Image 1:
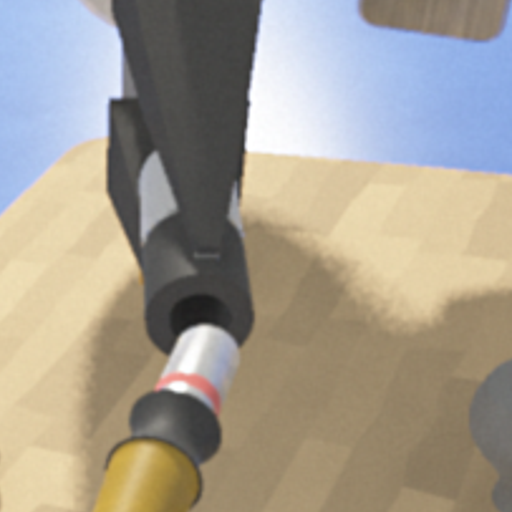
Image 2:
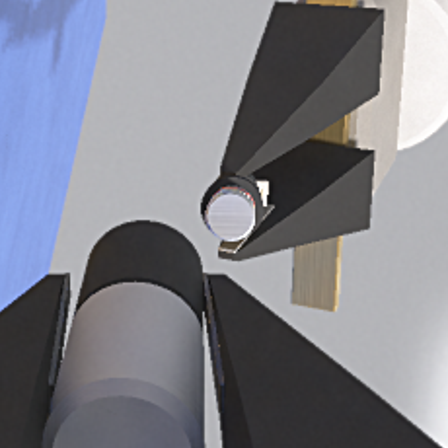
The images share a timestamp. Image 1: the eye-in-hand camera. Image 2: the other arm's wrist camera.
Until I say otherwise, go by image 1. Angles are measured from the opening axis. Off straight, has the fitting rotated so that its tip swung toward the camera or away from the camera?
Away from the camera
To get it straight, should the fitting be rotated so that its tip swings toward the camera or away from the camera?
Toward the camera
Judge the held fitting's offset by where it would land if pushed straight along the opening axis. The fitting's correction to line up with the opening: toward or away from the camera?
Away
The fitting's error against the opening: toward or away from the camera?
Toward
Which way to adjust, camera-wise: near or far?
Far.
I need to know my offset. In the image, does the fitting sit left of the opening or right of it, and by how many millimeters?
Right of it, 1.1 mm
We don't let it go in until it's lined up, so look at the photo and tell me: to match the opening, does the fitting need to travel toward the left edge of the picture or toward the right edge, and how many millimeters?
Toward the left edge, 1.1 mm
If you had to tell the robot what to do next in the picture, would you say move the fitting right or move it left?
I'd say move it left.
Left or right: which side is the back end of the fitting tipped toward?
Left
